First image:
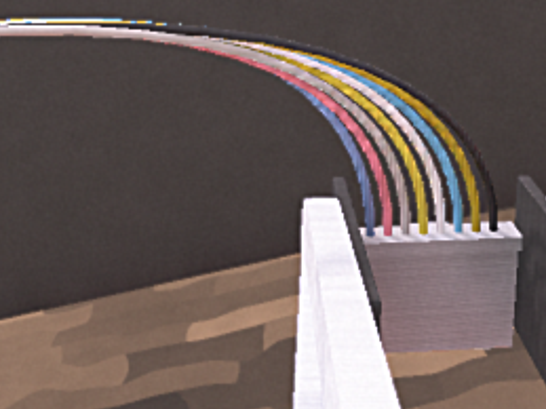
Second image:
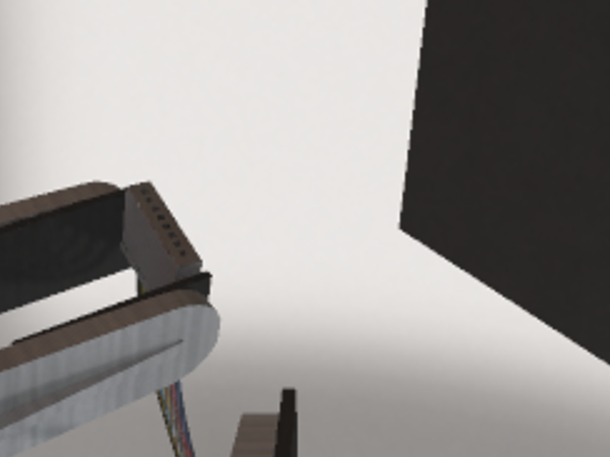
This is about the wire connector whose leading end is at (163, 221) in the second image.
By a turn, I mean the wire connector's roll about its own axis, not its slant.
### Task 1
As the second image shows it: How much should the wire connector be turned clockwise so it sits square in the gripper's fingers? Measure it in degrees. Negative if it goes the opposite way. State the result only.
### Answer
-5
